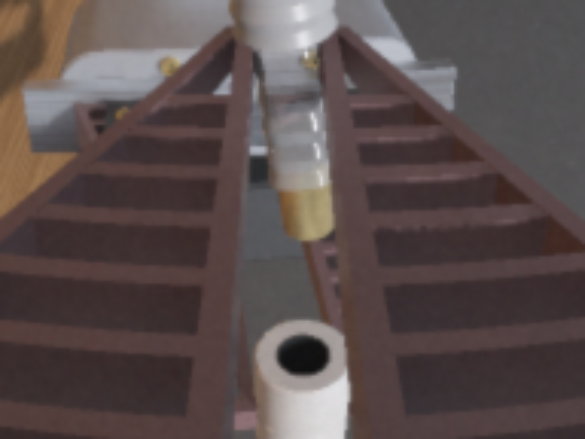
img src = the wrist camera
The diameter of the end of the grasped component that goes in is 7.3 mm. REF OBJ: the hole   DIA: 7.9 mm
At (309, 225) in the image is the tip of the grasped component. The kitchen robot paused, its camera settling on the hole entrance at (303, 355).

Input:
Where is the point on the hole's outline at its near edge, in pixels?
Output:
(302, 376)
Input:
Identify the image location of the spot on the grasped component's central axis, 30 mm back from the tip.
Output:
(285, 36)
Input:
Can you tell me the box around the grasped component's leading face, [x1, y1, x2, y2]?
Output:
[283, 209, 335, 241]
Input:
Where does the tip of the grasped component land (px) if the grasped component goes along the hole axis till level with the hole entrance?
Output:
(306, 301)
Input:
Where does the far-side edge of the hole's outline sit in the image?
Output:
(304, 334)
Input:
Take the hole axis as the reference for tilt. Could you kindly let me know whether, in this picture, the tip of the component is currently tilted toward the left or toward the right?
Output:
The tip is tilted toward the right.
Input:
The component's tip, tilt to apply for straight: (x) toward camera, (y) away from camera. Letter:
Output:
y
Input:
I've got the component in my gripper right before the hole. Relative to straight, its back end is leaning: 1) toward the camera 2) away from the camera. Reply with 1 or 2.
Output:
2
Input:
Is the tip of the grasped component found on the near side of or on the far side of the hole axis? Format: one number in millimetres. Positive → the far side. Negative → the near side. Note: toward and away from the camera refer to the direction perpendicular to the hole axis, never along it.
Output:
10.4
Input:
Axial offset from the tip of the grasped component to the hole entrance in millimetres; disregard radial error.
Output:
17.4 mm
